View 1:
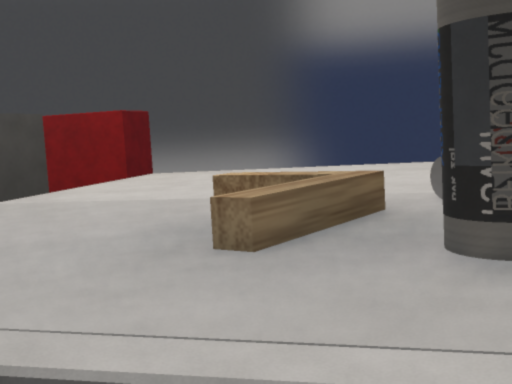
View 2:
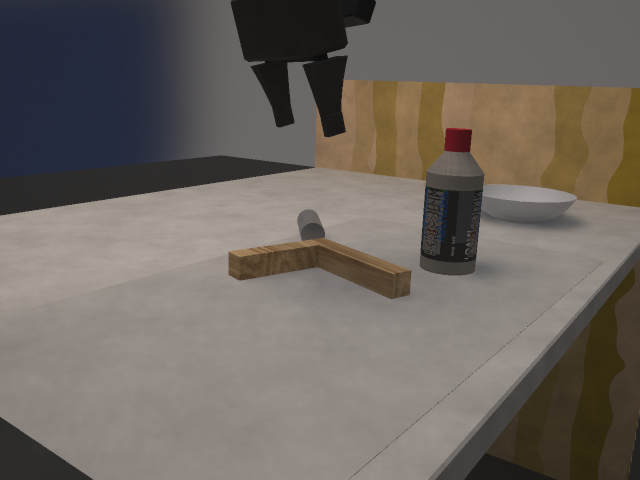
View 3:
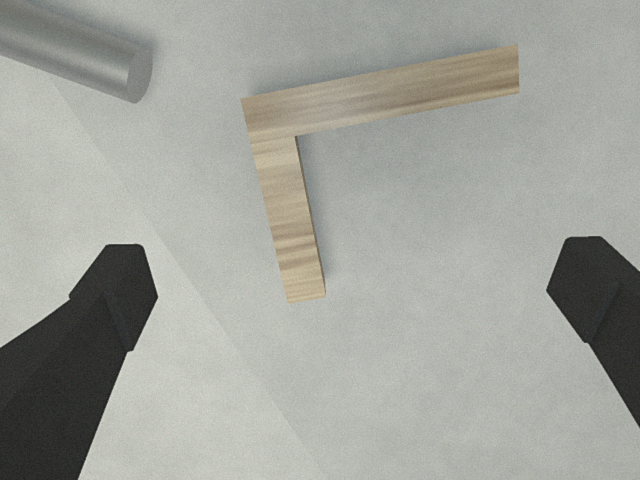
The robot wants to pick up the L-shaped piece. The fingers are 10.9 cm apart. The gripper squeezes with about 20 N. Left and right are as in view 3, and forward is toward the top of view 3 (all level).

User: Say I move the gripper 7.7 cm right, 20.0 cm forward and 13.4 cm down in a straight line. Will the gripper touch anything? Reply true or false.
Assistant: true
